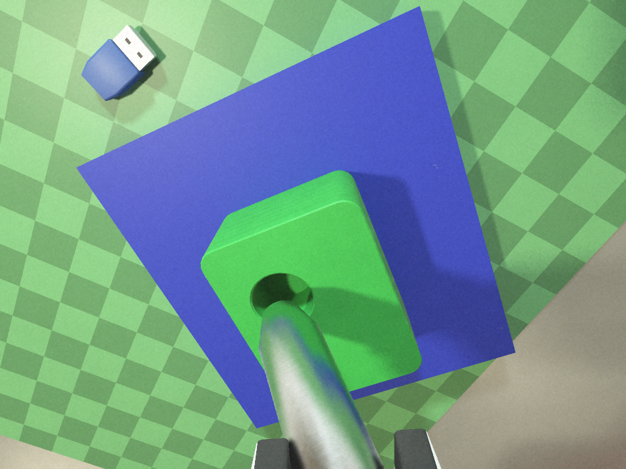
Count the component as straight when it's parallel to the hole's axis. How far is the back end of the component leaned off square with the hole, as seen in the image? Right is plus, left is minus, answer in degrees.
21.2°
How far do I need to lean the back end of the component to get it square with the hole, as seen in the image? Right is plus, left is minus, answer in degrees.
-21.2°
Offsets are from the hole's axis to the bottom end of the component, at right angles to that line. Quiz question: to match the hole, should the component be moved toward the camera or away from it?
Away from it
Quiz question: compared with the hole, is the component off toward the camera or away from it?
Toward it
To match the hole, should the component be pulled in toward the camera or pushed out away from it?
Pushed out
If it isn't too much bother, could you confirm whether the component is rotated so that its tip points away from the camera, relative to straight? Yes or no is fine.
No
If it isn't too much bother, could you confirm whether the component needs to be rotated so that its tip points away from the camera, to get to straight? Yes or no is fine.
Yes
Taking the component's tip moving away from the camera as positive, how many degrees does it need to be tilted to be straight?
6.8°
